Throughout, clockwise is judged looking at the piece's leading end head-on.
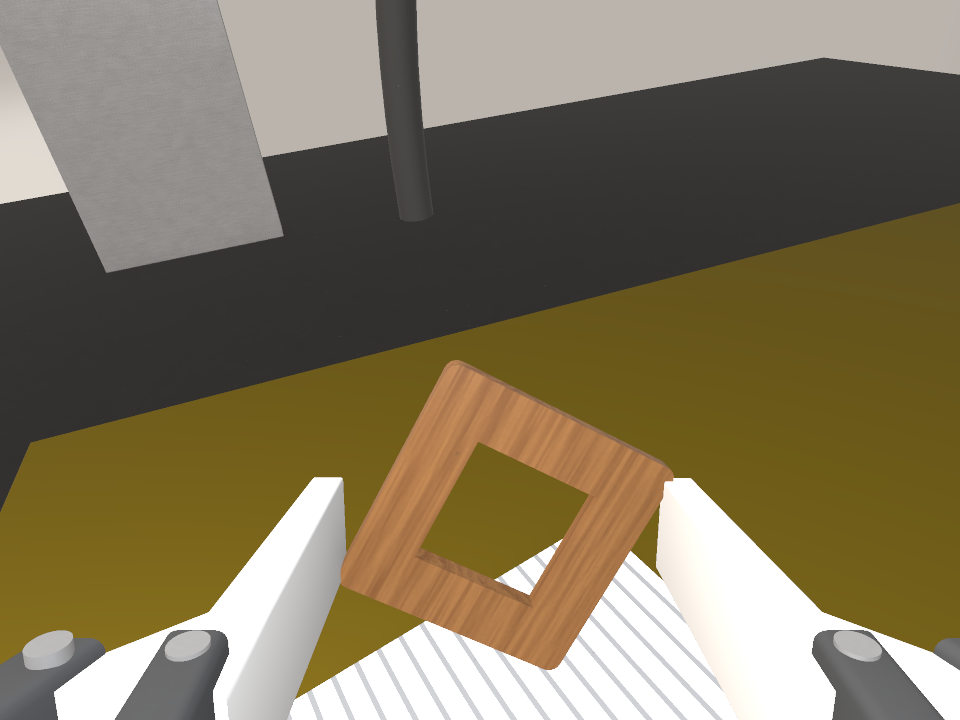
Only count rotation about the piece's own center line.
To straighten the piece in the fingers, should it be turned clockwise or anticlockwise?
Clockwise

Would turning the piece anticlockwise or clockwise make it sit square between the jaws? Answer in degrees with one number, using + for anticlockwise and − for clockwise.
-28
